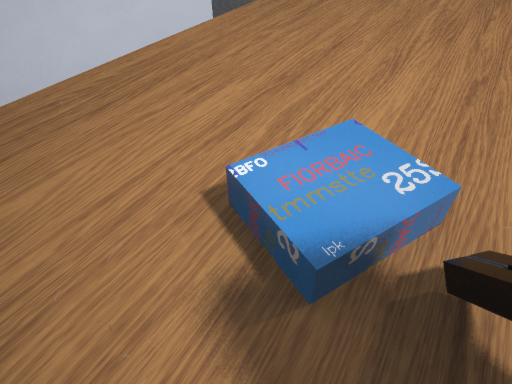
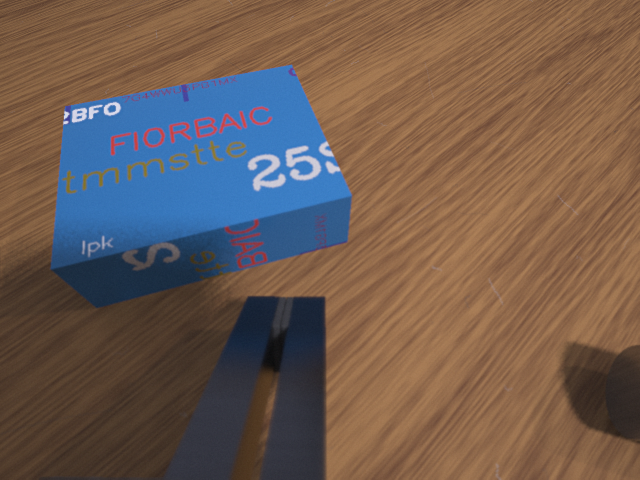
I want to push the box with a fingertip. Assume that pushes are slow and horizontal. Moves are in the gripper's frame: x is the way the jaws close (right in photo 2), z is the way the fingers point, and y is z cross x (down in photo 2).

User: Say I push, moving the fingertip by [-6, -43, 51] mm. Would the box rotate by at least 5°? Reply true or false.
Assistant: true

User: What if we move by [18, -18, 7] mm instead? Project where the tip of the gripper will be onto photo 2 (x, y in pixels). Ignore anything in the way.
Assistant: [354, 245]
